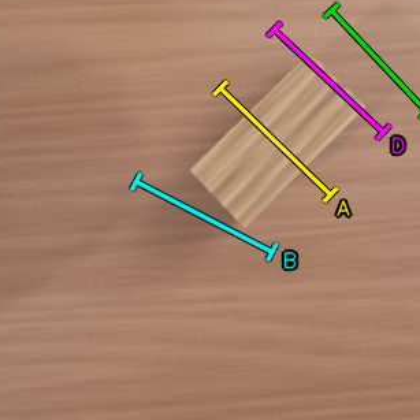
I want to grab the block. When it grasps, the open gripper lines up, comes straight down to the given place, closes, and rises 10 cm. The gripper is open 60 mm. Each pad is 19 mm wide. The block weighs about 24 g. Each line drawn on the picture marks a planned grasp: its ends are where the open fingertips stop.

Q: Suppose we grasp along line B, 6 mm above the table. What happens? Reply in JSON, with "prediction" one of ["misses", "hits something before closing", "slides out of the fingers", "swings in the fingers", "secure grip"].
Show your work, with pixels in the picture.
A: Open fingertips: (136, 181) and (272, 252)
Way in: clear.
The fingers overlap it by 16 mm from their tips.
They meet a corner or a slope.
That's too steep for friction to hold.
Answer: {"prediction": "slides out of the fingers"}
